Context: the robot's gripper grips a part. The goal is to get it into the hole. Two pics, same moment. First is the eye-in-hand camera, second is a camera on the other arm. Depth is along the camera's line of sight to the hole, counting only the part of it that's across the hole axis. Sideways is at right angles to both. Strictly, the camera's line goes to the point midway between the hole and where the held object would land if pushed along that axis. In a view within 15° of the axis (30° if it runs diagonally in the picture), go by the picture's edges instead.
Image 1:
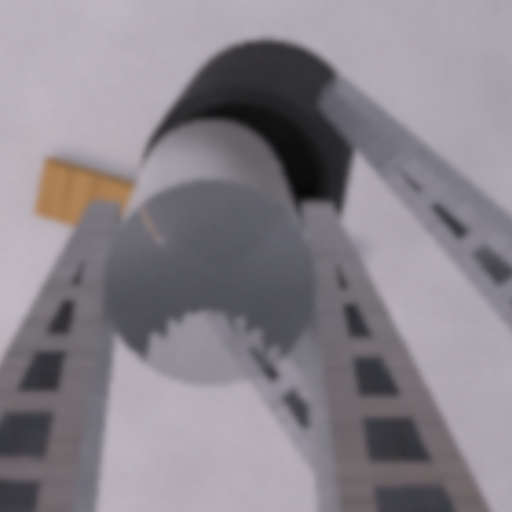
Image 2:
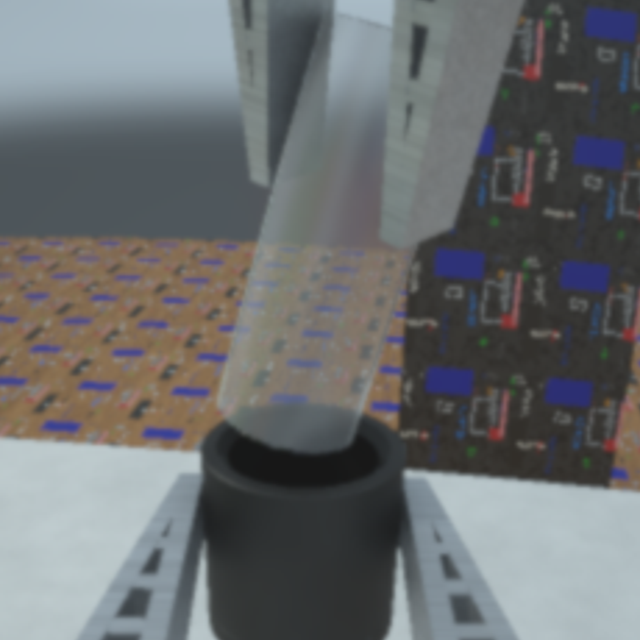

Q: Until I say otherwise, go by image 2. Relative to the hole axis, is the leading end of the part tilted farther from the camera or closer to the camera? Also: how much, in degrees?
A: 1° closer
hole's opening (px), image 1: (241, 187)
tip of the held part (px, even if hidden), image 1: (211, 191)
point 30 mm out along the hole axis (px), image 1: (213, 251)
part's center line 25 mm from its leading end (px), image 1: (210, 216)
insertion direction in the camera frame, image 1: [0.18, -0.38, 0.91]
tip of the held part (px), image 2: (284, 421)
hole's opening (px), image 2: (303, 444)
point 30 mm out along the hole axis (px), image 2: (306, 284)
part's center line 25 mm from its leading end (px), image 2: (322, 293)
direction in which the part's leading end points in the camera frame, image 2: [-0.27, 0.83, 0.49]
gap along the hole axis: 3.0 mm
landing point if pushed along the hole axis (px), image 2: (284, 435)
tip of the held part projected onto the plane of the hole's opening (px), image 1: (213, 185)
